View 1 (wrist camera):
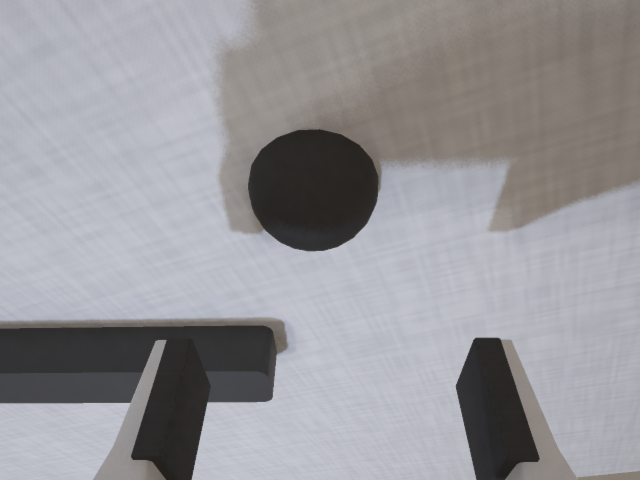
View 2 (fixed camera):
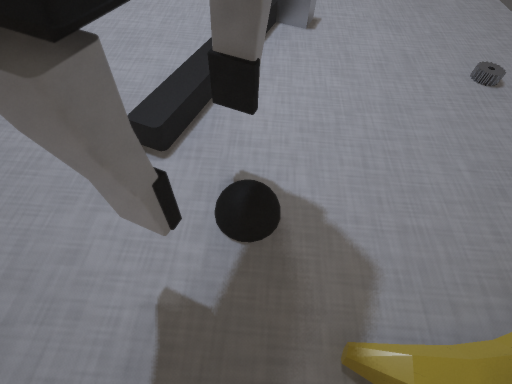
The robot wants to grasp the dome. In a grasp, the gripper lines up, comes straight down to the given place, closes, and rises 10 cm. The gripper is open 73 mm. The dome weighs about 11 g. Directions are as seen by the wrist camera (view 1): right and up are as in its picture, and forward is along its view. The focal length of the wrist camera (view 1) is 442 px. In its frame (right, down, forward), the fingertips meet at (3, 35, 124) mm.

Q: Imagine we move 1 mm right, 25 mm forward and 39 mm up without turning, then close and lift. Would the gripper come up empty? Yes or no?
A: No
